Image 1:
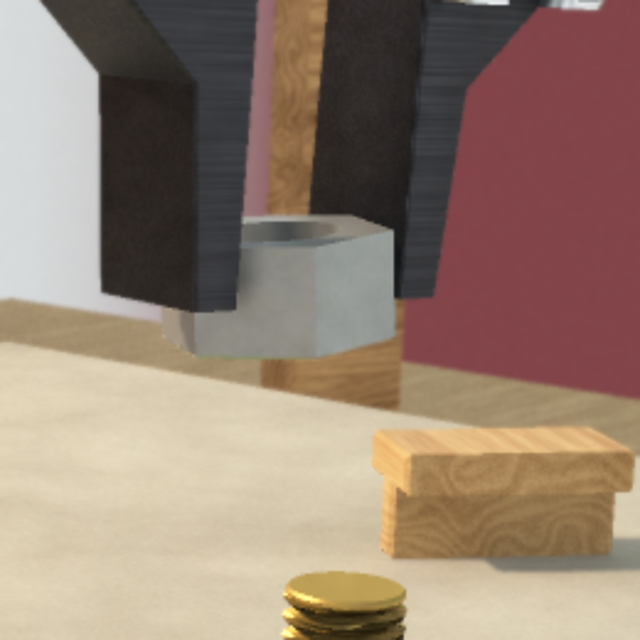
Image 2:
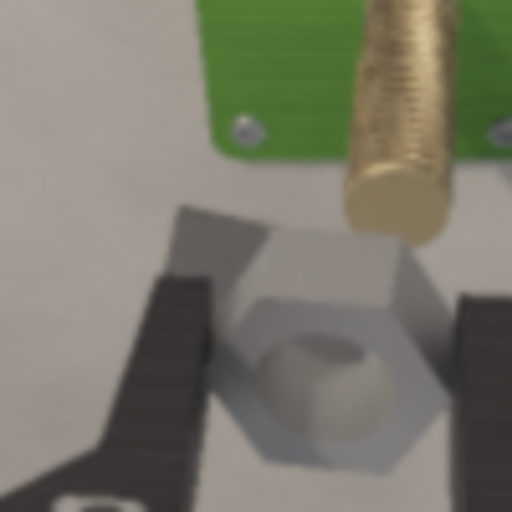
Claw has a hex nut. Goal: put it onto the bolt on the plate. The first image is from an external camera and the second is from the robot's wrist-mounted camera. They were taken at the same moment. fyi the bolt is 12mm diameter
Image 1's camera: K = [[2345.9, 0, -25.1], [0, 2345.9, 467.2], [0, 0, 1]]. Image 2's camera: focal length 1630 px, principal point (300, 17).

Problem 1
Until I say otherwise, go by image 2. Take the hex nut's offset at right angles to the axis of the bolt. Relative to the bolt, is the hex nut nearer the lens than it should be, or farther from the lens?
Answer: Nearer
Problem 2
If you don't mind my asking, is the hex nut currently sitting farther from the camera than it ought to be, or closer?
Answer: closer
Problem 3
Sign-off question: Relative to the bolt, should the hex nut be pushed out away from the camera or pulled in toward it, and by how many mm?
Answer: Out away from the camera, 6.1 mm
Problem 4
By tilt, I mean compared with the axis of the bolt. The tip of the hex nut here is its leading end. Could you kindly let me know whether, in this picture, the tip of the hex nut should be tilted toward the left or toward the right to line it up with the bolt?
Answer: The tip should be tilted toward the left.
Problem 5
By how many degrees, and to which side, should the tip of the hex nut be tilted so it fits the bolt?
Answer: 4° to the left
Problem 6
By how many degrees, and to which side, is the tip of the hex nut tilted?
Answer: 4° to the right
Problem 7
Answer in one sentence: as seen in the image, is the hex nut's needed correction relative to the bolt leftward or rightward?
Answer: Its needed correction is rightward.
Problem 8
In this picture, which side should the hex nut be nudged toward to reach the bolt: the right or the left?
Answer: It should be nudged toward the right.
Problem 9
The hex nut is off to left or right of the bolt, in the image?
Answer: Left
